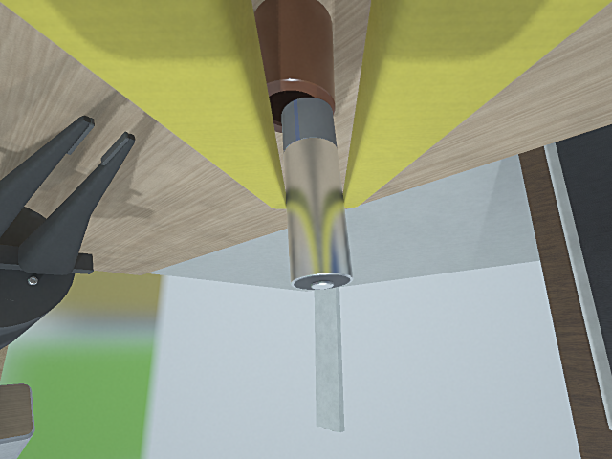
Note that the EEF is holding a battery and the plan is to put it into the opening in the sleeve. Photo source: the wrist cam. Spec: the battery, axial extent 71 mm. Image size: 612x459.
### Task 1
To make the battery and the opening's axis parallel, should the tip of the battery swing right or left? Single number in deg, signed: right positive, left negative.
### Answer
+3
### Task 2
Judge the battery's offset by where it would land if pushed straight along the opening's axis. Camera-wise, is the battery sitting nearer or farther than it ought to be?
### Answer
farther
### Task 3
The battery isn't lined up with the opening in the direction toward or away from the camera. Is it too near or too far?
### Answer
Too far
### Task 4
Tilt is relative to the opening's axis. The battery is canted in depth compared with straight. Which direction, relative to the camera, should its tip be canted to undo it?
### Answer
Toward the camera
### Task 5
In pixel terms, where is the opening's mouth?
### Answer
(291, 110)
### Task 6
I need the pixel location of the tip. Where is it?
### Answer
(307, 115)
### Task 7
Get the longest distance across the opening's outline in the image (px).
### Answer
55 px
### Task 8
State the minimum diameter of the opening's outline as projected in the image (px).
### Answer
34 px
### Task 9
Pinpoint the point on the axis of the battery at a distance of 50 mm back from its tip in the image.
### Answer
(317, 227)
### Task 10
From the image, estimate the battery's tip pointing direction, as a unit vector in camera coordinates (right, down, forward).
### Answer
[-0.07, -0.92, 0.38]
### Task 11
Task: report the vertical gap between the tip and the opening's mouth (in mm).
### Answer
1.2 mm
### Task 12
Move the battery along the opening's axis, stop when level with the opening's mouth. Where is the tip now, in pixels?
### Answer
(307, 112)
